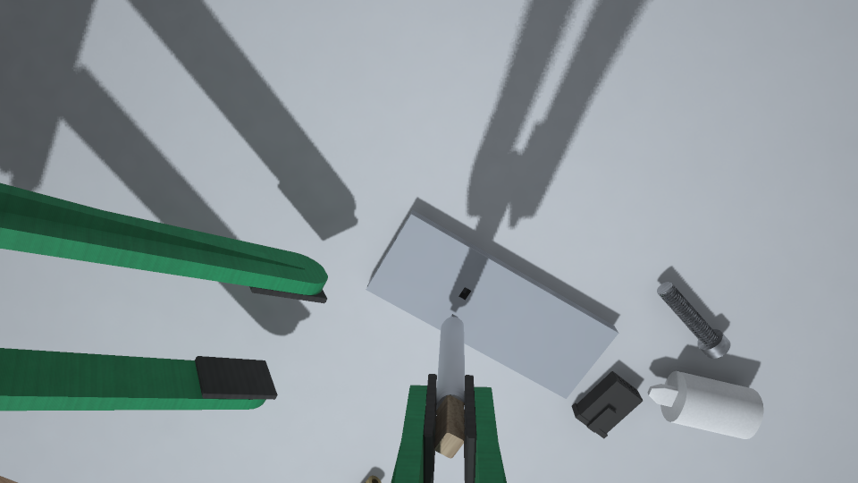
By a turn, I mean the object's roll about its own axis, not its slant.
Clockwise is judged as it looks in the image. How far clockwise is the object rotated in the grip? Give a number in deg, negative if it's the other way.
30
